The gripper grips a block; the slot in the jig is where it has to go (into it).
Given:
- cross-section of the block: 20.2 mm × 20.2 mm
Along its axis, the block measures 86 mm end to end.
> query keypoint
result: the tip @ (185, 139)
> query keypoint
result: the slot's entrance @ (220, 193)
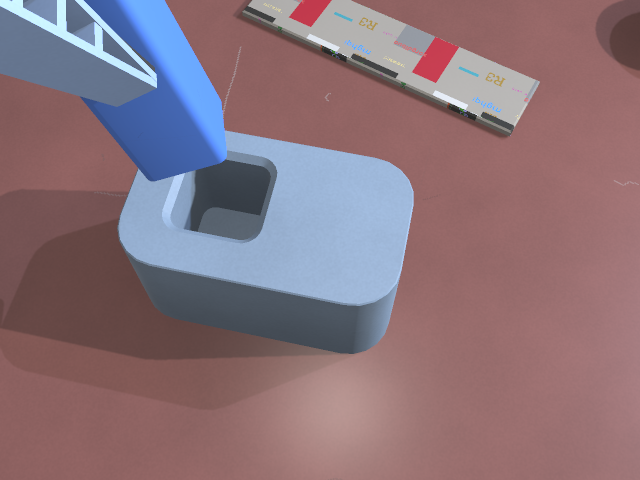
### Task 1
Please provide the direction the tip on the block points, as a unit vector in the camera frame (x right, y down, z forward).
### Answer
[0.24, 0.46, 0.86]

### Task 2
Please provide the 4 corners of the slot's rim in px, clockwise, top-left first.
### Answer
(191, 149), (273, 164), (251, 239), (165, 222)

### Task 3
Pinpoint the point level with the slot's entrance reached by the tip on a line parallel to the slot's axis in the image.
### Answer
(199, 191)

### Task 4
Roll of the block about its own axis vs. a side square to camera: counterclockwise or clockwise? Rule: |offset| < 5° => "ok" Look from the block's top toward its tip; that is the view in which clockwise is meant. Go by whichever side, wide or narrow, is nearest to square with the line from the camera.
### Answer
clockwise

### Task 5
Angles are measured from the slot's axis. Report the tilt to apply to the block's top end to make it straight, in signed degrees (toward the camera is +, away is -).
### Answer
+5.2°

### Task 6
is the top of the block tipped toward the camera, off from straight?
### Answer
no

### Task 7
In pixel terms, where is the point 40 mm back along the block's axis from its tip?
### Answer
(103, 20)

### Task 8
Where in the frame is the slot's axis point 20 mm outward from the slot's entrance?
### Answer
(210, 151)

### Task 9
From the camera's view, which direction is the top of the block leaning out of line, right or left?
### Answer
Left

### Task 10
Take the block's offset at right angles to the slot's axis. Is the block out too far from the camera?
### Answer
Yes

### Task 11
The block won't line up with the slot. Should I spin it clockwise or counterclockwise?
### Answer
Spin it 21.3° clockwise.

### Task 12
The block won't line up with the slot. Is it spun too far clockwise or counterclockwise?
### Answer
It's spun 21.3° too far counterclockwise.

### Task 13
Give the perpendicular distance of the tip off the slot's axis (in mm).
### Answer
5.6 mm
